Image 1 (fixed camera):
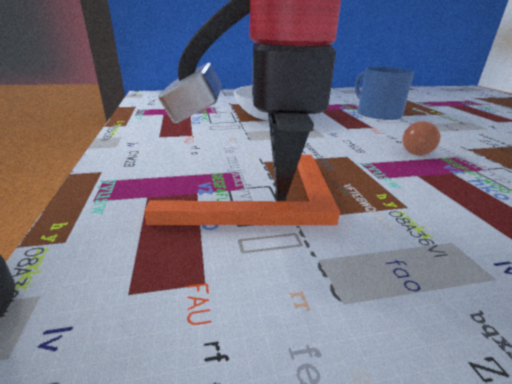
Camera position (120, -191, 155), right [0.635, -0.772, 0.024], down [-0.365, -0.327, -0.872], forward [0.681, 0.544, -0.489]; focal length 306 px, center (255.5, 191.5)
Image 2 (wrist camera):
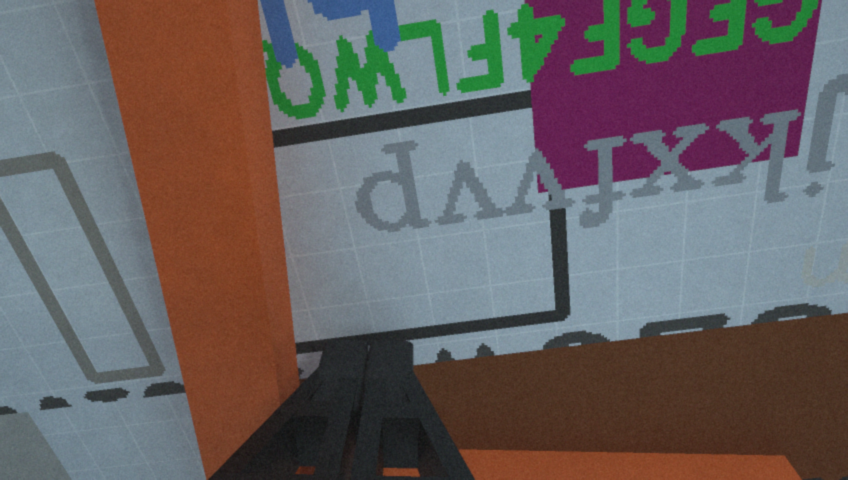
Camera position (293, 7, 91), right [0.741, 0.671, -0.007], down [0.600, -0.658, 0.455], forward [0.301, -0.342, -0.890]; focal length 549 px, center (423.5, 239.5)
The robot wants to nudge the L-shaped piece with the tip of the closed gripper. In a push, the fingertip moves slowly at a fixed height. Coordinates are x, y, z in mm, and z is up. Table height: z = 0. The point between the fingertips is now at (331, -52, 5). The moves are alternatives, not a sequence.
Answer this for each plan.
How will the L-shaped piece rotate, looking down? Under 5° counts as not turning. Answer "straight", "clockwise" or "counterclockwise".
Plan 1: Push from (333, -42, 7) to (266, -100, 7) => straight
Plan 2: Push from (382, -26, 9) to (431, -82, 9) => clockwise
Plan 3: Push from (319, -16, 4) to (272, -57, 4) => counterclockwise
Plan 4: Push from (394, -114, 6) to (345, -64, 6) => straight
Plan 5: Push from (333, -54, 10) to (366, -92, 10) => straight
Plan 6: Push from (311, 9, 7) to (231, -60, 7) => counterclockwise
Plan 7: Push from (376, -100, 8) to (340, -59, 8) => straight
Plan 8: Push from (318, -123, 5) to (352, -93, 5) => counterclockwise
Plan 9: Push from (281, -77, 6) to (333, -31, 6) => clockwise
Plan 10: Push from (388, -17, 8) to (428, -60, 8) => clockwise
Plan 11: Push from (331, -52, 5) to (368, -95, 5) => straight
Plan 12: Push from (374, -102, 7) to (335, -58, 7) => straight
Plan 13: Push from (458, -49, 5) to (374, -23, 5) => counterclockwise
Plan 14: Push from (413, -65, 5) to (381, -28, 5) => counterclockwise
